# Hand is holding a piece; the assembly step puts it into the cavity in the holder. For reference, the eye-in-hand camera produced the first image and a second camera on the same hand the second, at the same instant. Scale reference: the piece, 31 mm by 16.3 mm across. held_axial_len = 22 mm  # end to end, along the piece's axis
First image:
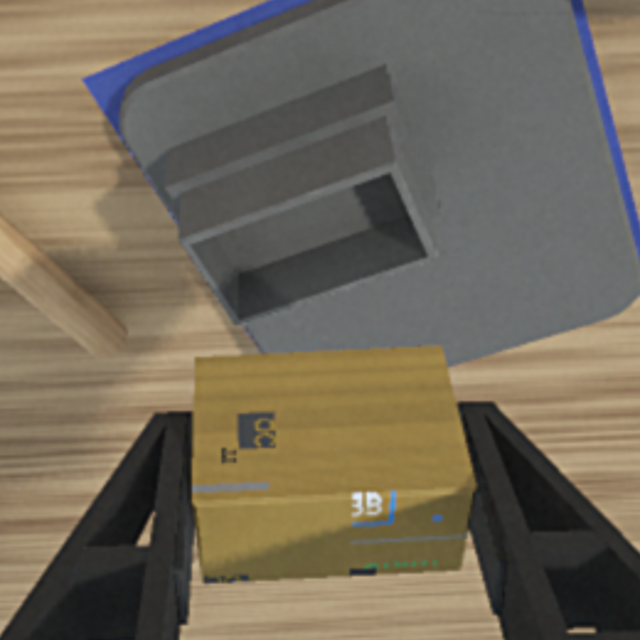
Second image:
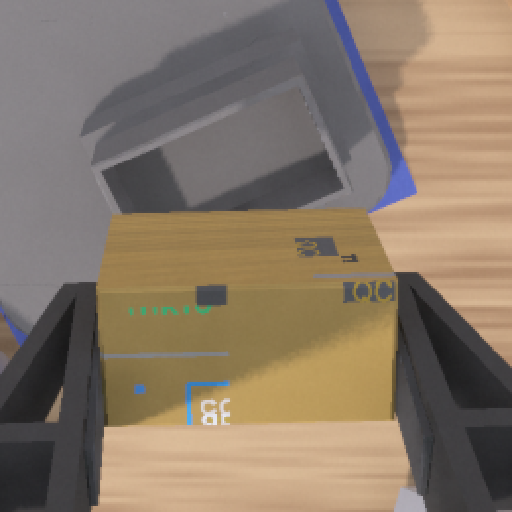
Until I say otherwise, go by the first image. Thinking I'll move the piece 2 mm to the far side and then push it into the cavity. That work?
Not yet. Turn the piece 23 deg counterclockwise, as seen from its back end. Then make that move, and slide it straight in.
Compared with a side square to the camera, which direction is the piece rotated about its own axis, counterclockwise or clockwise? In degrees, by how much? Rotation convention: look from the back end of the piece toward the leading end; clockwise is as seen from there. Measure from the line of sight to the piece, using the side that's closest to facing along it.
clockwise, 4 deg
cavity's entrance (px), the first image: (310, 250)
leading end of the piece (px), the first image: (317, 391)
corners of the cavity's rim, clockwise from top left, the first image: (189, 244), (390, 172), (428, 256), (239, 320)
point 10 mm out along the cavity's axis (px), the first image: (313, 295)
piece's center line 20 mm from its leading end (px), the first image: (331, 523)
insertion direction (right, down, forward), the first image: [-0.02, -0.65, 0.76]
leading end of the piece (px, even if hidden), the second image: (239, 270)
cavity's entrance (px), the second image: (222, 180)
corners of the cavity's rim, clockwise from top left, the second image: (101, 171), (298, 85), (344, 188), (150, 270)
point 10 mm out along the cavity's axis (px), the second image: (226, 202)
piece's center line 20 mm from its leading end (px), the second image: (247, 347)
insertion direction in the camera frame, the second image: [-0.01, -0.26, 0.97]
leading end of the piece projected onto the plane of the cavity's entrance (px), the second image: (227, 189)
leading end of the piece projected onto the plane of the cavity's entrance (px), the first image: (306, 243)
